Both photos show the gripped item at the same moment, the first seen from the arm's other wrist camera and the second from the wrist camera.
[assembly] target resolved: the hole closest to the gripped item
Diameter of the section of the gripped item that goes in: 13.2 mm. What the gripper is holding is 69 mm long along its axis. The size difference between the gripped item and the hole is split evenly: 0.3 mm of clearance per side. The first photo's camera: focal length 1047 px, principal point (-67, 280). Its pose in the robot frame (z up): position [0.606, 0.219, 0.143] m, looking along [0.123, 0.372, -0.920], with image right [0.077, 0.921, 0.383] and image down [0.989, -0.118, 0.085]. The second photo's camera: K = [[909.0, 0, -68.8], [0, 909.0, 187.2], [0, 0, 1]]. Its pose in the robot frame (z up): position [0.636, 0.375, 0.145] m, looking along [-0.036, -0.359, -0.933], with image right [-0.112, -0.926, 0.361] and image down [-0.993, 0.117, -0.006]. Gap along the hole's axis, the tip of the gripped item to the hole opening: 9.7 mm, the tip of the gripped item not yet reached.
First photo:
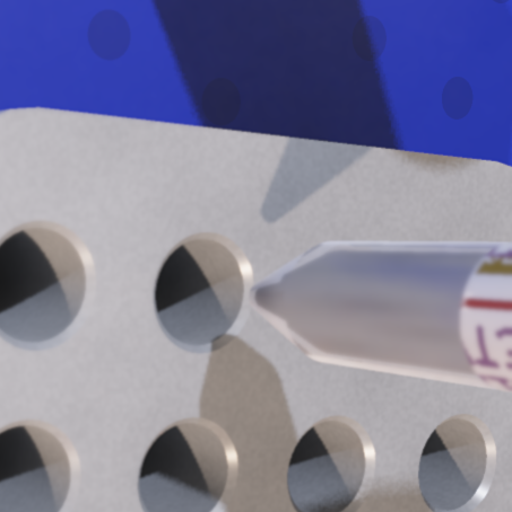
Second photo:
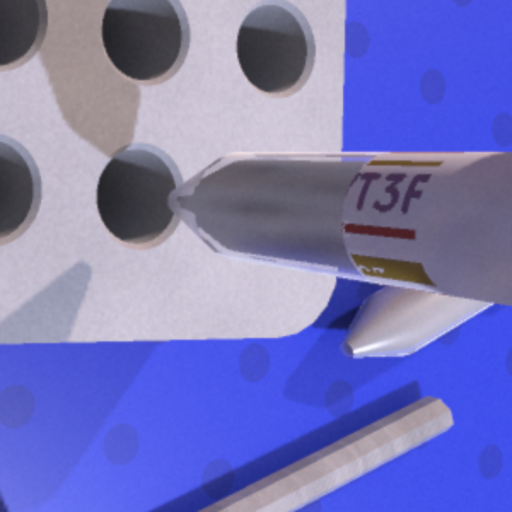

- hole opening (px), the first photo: (204, 293)
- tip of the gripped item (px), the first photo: (260, 296)
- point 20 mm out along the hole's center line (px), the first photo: (318, 310)
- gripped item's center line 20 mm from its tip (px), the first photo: (391, 306)
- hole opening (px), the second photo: (140, 196)
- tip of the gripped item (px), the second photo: (178, 200)
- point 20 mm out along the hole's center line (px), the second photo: (233, 196)
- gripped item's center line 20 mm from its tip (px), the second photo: (288, 209)
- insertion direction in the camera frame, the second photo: [-0.36, 0.01, 0.93]
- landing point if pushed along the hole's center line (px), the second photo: (136, 200)
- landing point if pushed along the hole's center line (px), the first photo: (209, 288)
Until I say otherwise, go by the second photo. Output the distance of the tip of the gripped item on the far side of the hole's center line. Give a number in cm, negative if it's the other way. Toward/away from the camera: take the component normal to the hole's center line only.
-0.07
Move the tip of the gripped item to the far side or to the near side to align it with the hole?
far side
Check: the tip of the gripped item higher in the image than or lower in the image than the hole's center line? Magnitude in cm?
0.05 cm lower
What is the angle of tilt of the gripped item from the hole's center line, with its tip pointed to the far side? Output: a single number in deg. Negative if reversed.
-1
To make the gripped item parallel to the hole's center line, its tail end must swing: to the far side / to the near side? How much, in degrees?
1 degree to the near side
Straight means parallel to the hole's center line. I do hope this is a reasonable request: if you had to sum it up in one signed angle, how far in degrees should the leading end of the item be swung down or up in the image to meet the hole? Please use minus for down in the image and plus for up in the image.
-3°
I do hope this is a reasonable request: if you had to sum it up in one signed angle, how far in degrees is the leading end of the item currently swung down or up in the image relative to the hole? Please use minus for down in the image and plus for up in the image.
+3°
